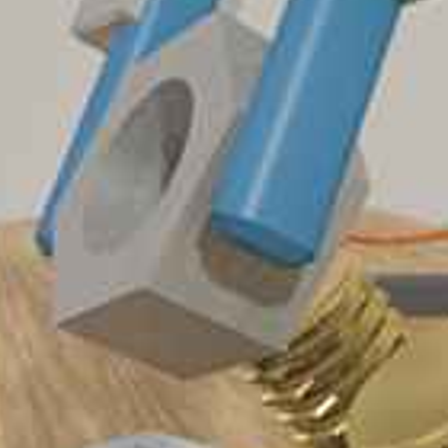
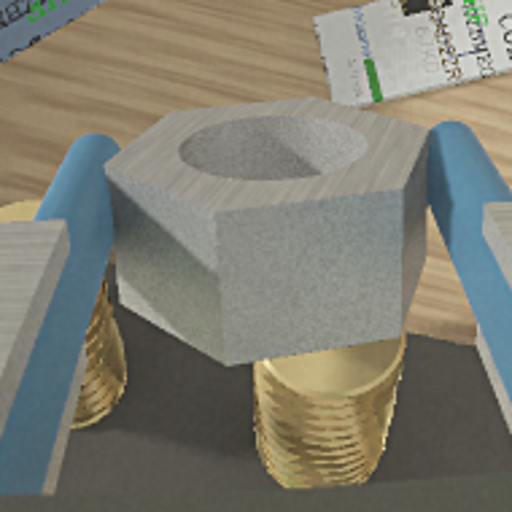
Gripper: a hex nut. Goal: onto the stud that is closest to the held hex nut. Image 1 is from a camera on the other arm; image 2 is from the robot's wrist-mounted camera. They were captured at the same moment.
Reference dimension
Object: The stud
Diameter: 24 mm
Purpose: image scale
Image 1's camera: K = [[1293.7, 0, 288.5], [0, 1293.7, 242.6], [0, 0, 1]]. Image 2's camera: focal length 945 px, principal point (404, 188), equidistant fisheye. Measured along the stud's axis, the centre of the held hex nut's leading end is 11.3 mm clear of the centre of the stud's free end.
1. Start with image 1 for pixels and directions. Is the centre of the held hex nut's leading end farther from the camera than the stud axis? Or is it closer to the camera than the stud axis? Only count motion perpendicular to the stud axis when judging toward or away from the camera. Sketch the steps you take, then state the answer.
Image 1: leading end at (264, 233), stud at (285, 297)
Image 2: leading end at (278, 282), stud at (330, 328)
Let g be the gap along the axis, d the offset away from image 1's camera, and s the offset to the right in image 1
s ≈ 2.7 mm
In image 1 it looks 8.4 mm out along the axis: 0.95 g + 0.31 d = 8.4
In image 2 it looks -7.8 mm across the axis (right is positive): 0.95 d - 0.31 s = -7.8
Solving: g = 11.2 mm, d = -7.3 mm
Answer: Closer

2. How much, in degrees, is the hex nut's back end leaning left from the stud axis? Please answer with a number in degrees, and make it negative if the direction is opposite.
24

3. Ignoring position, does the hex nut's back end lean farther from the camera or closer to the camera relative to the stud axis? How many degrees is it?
Closer, 15°

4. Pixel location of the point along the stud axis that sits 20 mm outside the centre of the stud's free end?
(203, 183)

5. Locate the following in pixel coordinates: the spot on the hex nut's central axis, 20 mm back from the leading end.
(137, 168)

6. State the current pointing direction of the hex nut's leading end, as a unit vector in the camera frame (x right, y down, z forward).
[0.78, 0.40, 0.48]

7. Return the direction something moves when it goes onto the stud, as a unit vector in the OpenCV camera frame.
[0.56, 0.78, 0.28]

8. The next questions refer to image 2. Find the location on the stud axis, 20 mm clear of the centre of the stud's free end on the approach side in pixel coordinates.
(337, 249)

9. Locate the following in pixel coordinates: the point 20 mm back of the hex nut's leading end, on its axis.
(272, 148)

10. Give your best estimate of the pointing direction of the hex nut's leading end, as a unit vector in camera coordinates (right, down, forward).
[-0.02, 0.92, 0.38]

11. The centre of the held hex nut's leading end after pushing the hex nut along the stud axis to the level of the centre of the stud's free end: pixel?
(278, 324)

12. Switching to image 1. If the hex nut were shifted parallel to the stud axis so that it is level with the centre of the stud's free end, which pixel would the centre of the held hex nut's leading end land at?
(311, 299)

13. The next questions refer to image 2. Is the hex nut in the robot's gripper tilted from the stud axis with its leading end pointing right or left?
Right

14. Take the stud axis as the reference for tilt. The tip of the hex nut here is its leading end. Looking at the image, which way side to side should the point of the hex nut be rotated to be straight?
Left
